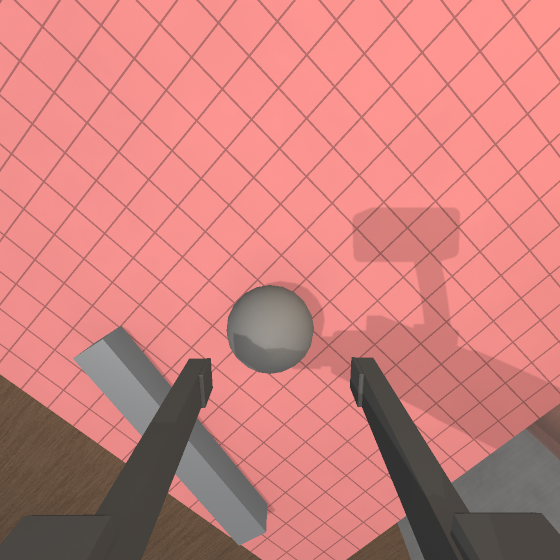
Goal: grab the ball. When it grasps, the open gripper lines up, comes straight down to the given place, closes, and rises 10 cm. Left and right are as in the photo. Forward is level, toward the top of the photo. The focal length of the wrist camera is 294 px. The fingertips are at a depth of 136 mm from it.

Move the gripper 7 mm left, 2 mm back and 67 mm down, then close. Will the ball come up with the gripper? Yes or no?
Yes

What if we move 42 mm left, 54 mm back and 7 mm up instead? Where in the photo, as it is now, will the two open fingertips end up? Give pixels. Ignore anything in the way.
(128, 481) and (261, 480)

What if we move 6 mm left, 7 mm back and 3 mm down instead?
(202, 384) and (336, 383)
